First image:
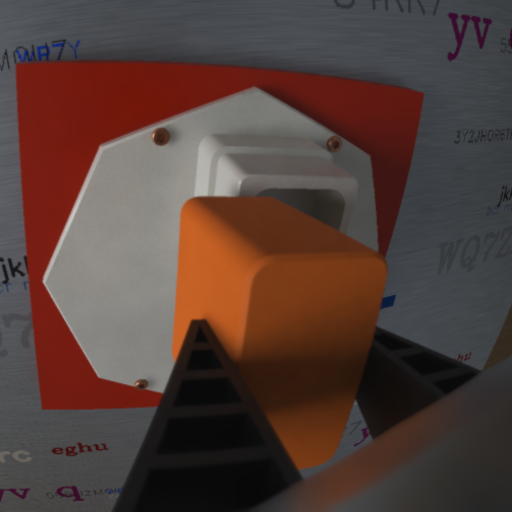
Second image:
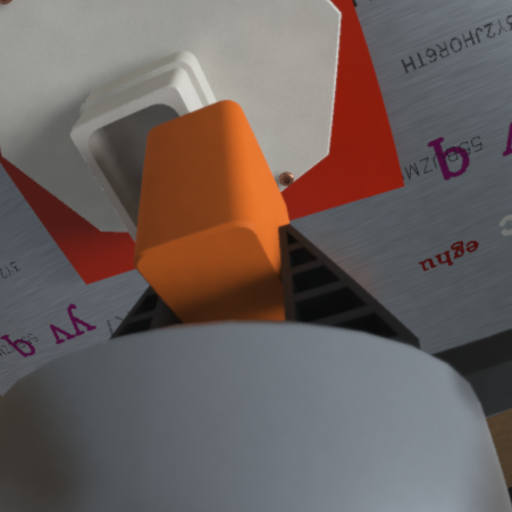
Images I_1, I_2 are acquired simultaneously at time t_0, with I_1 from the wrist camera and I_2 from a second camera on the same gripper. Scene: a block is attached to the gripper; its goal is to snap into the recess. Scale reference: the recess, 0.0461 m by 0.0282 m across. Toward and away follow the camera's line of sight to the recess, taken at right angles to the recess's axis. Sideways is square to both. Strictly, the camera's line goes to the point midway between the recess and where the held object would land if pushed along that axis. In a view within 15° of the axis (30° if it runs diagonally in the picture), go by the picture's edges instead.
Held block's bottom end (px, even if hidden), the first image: x=226, y=283
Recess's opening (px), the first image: x=285, y=269
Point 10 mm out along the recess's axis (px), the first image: x=300, y=290
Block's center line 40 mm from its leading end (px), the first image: x=295, y=372
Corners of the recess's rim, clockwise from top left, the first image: x=251, y=187, x=348, y=189, x=309, y=332, x=223, y=339
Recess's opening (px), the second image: x=161, y=184
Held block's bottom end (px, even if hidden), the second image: x=221, y=174
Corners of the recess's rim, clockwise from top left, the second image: x=80, y=136, x=170, y=97, x=236, y=231, x=154, y=257
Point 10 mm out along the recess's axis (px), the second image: x=155, y=202
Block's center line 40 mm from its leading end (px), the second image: x=229, y=291
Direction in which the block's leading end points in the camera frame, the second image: [-0.01, -0.77, 0.63]
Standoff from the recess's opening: 5.9 mm
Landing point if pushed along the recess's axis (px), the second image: x=222, y=164
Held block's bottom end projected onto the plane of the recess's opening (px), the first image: x=219, y=270
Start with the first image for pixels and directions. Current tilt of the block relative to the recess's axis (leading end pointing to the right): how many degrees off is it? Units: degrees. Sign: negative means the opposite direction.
-7
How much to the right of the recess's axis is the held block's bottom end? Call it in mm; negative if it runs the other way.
-14.8
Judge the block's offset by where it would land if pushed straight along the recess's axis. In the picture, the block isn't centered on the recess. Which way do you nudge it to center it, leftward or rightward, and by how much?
Rightward, 14.8 mm
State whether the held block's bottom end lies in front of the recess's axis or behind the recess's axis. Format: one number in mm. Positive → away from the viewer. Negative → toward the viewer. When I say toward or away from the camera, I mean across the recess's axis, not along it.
-12.0
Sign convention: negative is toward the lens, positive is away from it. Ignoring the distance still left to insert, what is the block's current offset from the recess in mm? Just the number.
-12.0
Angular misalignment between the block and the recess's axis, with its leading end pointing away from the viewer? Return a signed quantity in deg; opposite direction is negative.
+9
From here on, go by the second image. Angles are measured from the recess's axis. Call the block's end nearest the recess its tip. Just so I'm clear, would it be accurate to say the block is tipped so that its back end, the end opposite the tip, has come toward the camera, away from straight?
No
